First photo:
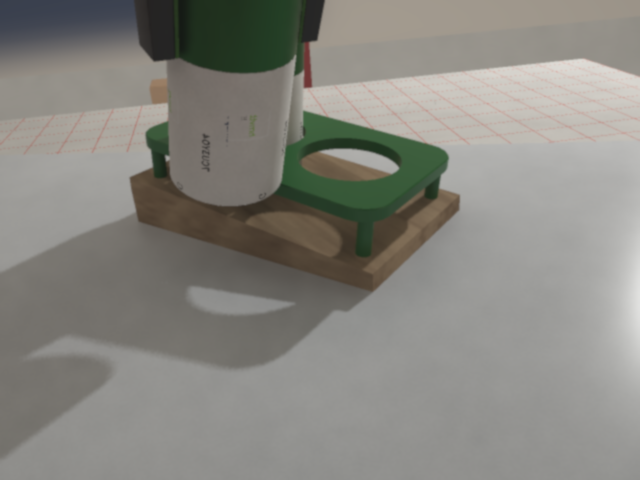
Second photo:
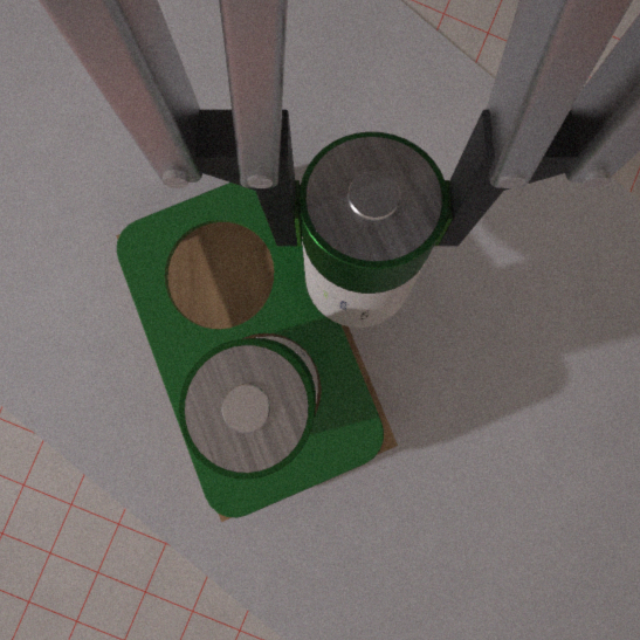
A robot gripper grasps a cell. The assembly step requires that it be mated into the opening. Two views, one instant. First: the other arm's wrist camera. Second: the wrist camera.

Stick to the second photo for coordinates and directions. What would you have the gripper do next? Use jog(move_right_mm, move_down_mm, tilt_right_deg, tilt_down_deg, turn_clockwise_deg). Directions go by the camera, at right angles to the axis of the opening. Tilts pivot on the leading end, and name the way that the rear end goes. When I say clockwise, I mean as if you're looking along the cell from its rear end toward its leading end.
jog(-44.5, -1.1, 0, 11, 0)
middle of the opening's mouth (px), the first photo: (349, 157)
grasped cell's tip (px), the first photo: (226, 172)
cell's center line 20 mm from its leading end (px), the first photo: (229, 113)
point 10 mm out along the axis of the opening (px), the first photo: (351, 129)
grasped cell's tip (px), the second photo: (358, 276)
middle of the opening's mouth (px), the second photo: (219, 273)
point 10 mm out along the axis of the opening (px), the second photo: (213, 270)
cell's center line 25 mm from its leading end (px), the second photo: (363, 250)
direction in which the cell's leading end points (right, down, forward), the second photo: [0.00, 0.34, 0.94]
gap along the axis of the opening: 4.2 mm
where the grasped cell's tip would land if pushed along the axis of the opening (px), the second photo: (357, 277)
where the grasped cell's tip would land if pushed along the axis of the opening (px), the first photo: (227, 185)
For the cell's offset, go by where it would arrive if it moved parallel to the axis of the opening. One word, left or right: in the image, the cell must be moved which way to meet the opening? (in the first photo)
right
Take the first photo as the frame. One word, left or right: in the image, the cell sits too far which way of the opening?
left
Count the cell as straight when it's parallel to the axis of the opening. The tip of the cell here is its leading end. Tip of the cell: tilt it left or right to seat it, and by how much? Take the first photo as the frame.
Right by 6°
